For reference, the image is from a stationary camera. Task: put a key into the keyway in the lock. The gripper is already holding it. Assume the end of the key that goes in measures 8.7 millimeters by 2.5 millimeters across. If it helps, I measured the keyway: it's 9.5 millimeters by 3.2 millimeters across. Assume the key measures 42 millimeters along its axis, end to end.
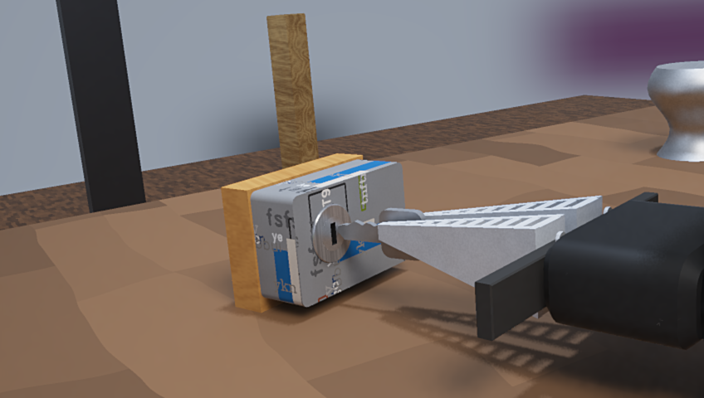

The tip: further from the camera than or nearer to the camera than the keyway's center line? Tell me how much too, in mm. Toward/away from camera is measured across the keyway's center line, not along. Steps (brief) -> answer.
Tip at [339, 228], keyway at [333, 233]
Gap along the axis ≈ 0.3 mm
Pushed straight in, it lands at [339, 228]
Its miss has a component of 4.7 px further from the camera
Scale that way ≈ 1.54 px/mm
Offset = 4.7 / 1.54 = 3.1 mm
Final answer: Further, 3.1 mm
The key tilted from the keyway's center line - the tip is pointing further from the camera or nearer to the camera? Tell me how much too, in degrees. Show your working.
If it were straight, the key would be seen about 50° from end-on
It's seen about 54° from end-on
Its back end leans 54 - 50 = 4° further from the camera, so its tip points nearer to the camera
Final answer: Nearer, 4 degrees
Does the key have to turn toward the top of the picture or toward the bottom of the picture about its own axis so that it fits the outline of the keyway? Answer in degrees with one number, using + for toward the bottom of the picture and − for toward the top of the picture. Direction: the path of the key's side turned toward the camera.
0
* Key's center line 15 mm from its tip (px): [369, 231]
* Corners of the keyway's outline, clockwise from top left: [330, 223], [335, 221], [337, 243], [332, 245]
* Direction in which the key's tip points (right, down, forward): [-0.82, -0.05, 0.57]
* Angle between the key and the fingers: 7 degrees
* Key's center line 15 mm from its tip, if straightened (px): [367, 232]
